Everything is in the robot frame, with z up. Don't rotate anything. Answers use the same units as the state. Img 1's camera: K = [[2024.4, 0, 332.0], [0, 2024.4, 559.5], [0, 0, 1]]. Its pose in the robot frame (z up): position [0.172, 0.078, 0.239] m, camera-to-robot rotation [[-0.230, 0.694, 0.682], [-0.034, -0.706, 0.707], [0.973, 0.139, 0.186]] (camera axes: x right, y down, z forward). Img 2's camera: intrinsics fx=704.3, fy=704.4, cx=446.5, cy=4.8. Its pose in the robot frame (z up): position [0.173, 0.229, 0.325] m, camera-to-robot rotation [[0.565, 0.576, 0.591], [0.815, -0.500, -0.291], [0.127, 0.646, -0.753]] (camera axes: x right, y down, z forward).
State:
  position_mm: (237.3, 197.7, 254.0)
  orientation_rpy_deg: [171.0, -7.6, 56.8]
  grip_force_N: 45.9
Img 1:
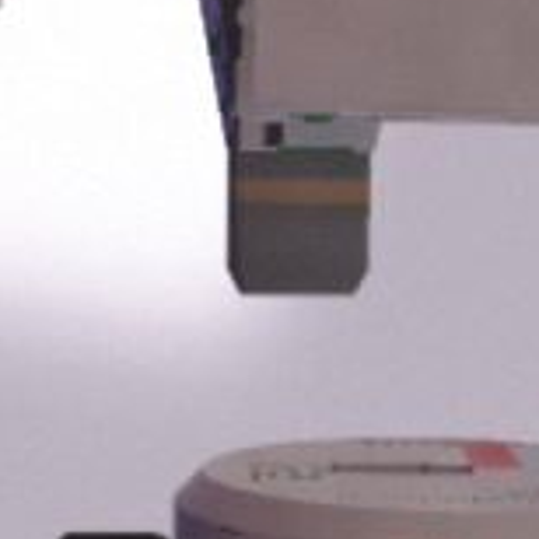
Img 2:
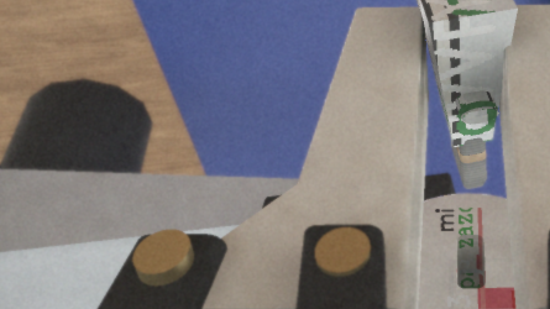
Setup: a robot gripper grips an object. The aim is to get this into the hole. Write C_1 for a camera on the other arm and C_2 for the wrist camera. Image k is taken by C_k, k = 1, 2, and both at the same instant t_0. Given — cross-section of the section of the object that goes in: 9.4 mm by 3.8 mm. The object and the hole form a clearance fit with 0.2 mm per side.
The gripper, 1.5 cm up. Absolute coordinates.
(237.3, 197.7, 269.0)

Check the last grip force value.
45.9 N
